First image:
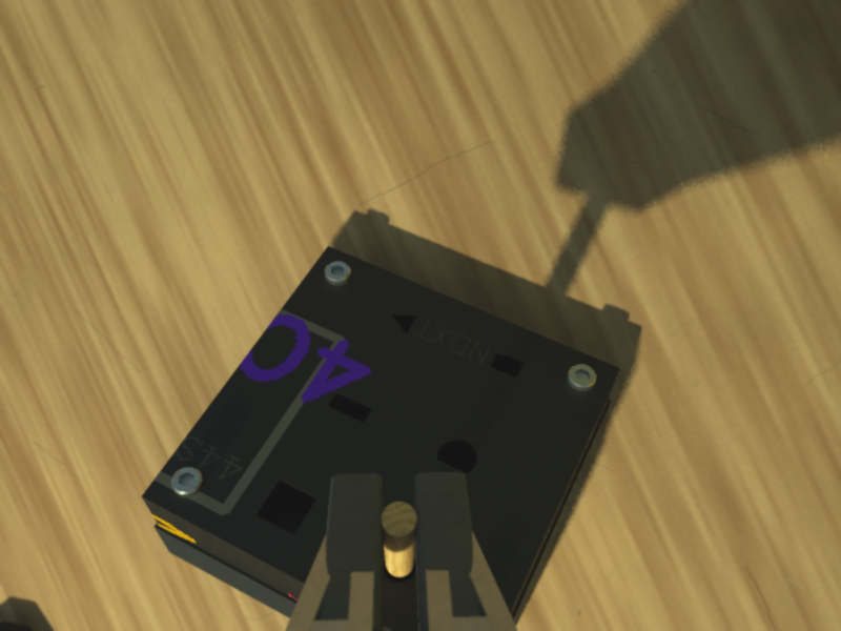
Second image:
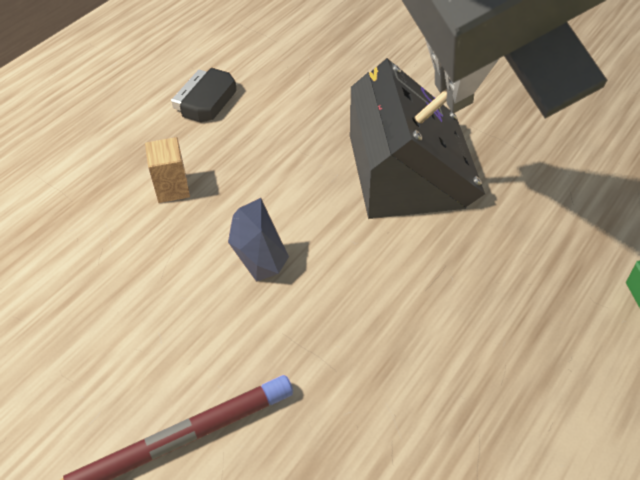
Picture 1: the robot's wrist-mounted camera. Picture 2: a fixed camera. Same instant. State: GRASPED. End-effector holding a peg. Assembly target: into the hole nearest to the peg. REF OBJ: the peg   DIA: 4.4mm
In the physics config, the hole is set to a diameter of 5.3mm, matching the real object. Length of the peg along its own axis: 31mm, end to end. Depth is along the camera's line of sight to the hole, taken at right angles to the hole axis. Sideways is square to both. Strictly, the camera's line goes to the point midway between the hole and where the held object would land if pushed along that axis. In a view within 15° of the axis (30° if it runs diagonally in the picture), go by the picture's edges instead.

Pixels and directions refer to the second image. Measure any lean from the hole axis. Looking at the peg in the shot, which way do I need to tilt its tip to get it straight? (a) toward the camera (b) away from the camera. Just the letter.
a

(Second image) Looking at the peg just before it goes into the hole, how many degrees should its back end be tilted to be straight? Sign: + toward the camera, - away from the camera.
-9°

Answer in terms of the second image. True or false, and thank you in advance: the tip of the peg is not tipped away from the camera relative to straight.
False

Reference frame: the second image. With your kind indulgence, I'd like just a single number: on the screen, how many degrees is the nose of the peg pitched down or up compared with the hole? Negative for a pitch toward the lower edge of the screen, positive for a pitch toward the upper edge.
-4°

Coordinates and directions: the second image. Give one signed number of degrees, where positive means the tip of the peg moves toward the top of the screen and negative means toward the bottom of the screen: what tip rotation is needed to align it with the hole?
4

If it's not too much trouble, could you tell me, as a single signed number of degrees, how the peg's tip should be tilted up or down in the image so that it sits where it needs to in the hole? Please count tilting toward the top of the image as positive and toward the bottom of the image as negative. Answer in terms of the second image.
+4°
